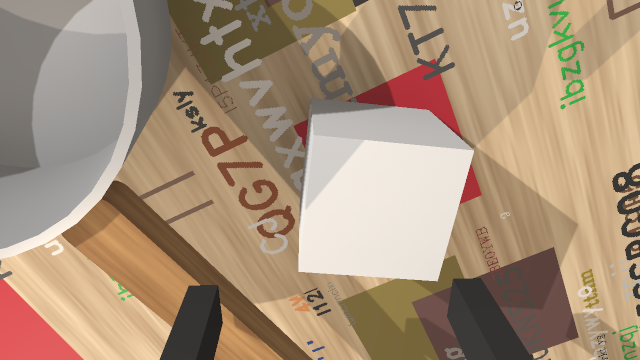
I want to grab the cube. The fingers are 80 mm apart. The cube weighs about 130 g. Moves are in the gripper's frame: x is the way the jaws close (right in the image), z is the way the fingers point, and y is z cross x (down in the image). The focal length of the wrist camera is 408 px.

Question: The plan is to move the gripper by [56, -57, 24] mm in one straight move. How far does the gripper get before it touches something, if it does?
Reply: About 43 mm
